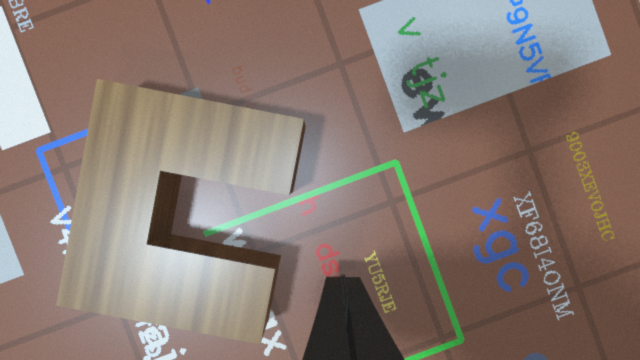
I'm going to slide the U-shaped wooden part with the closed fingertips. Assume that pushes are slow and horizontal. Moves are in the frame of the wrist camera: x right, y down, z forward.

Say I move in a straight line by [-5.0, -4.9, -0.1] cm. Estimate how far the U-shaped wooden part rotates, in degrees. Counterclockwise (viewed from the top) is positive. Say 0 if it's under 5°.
19

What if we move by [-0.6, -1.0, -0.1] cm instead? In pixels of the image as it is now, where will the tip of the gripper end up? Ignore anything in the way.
[326, 260]

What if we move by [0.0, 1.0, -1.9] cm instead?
[345, 336]

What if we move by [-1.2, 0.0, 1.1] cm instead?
[310, 280]

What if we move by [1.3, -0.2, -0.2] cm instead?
[376, 284]

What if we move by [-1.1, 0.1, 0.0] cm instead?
[312, 292]
